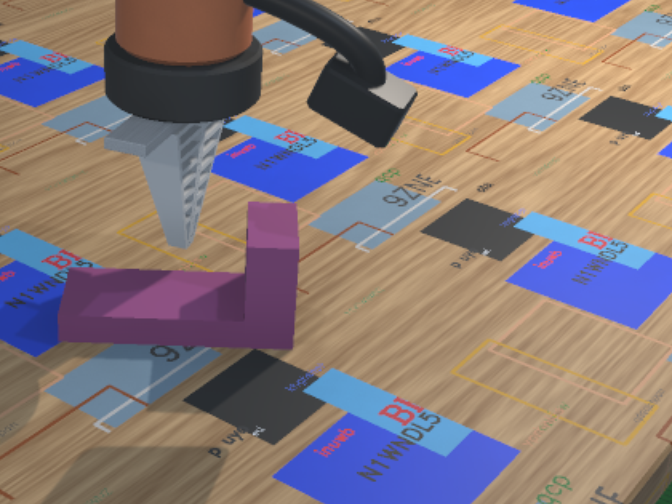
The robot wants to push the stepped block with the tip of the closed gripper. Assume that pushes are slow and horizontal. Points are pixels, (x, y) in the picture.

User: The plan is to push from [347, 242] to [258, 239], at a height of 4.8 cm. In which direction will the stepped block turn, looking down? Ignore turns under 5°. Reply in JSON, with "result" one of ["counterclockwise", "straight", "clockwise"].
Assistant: {"result": "straight"}
